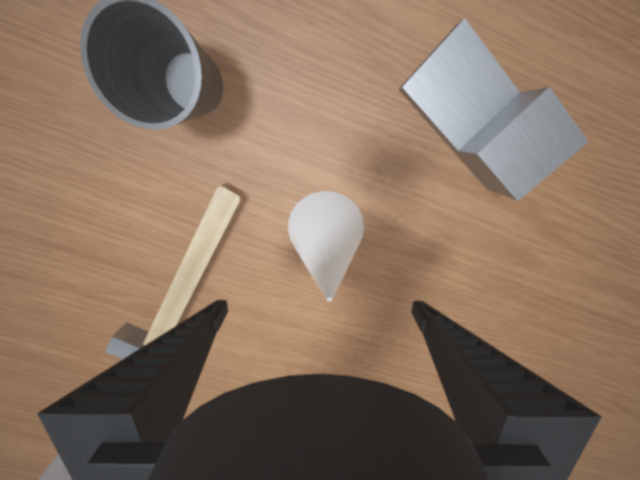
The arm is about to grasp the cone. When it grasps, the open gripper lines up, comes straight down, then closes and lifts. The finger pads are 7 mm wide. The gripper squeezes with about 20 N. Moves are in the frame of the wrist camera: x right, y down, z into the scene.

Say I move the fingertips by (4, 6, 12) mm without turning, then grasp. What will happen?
The fingers miss it, and close on air.

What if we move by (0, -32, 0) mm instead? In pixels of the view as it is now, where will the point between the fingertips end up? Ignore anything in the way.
(319, 242)

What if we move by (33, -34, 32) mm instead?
(372, 240)

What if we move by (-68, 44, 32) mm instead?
(210, 364)

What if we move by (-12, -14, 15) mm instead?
(298, 274)

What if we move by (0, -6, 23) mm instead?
(319, 286)

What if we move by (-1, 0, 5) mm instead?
(317, 303)

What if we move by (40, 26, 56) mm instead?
(376, 323)

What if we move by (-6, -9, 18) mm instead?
(309, 283)
